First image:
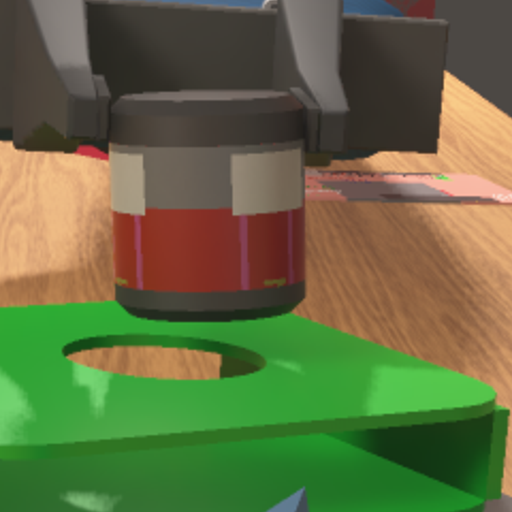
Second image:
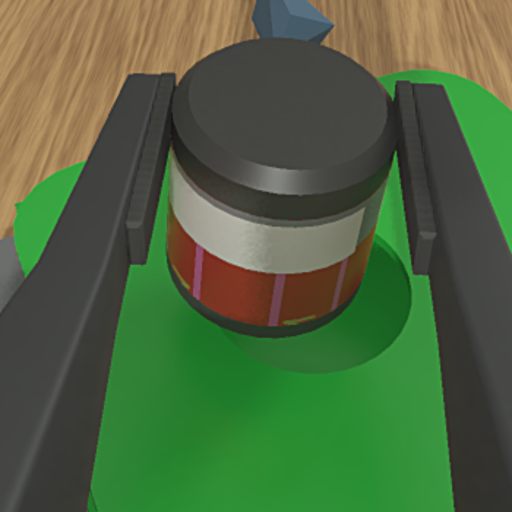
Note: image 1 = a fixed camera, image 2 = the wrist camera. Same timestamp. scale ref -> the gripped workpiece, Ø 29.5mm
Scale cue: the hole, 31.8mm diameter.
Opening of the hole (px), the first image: x=164, y=356
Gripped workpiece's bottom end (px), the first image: x=211, y=310
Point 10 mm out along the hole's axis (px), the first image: x=167, y=291
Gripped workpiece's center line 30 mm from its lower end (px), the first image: x=205, y=109
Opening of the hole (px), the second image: x=309, y=284
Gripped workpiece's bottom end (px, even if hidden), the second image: x=264, y=259
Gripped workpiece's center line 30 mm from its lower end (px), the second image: x=286, y=109
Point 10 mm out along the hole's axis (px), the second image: x=312, y=238
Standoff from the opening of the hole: 7.1 mm
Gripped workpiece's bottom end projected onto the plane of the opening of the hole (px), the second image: x=264, y=291
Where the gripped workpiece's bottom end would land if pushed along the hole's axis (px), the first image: x=208, y=355
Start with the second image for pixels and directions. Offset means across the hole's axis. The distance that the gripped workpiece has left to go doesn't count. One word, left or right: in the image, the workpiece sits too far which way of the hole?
left
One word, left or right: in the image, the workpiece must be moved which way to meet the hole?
right
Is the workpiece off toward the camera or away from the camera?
toward the camera
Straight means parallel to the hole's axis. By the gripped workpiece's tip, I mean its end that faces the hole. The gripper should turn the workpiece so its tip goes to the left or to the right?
So the tip goes to the right.
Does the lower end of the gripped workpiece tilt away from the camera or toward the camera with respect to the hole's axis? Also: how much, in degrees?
Away, 3 degrees
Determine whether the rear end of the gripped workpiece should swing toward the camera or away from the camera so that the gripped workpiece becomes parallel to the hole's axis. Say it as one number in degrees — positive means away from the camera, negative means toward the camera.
3
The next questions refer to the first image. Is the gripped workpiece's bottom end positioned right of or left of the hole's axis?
Right
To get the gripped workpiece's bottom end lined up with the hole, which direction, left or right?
Left
